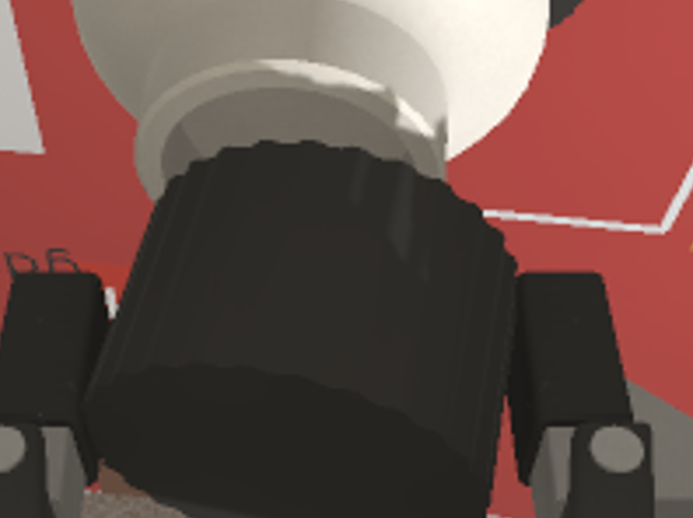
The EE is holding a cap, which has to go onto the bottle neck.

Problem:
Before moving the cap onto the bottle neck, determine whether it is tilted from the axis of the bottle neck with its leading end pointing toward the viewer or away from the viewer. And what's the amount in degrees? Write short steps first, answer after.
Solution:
If it were straight, the cap would be seen about 55° from end-on
It's seen about 56° from end-on
Its rear end leans 56 - 55 = 1° away from the viewer, so its leading end points toward the viewer
Answer: toward, 1 degree
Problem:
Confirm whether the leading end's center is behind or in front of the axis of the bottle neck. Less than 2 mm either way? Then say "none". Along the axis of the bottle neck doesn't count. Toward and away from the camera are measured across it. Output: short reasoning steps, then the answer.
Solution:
Leading end at [332, 267], bottle neck at [288, 179]
Gap along the axis ≈ 8.0 mm
Pushed straight on, it lands at [337, 208]
Its miss has a component of 23.2 px away from the viewer
Scale that way ≈ 5.86 px/mm
Offset = 23.2 / 5.86 = 4.0 mm
Answer: behind
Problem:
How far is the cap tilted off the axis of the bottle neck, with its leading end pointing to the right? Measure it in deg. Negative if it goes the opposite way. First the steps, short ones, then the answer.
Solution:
Leading end at [332, 267]
20 mm back along its center line: [291, 433]
If it were straight, that would be at [317, 436]
The difference has a component of 26.4 px to the left
At about 10.36 px/mm, that's 26.4 / 10.36 = 2.5 mm
Its rear end leans asin(2.5 / 20) = 7° that way, so its leading end points to the right
Answer: 7
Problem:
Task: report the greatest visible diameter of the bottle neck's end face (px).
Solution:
300 px
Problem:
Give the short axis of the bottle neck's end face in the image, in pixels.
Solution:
195 px
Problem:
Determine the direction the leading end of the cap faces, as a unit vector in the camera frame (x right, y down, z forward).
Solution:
[0.21, -0.83, 0.52]
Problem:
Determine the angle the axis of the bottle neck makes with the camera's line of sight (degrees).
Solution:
50 degrees
